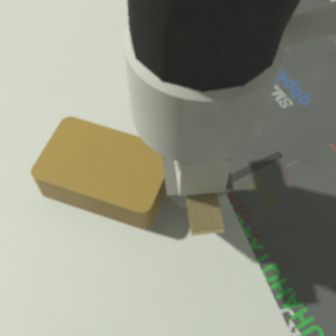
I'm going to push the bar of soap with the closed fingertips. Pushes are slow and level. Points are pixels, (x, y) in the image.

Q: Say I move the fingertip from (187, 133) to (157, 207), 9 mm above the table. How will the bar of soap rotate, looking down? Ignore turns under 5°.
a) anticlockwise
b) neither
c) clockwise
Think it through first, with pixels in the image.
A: In the image, it goes mostly down.
The center of mass is at (105, 171).
The push's line passes right of the center of mass.
Pushing down, right of the center of mass, turns it clockwise.
Answer: c
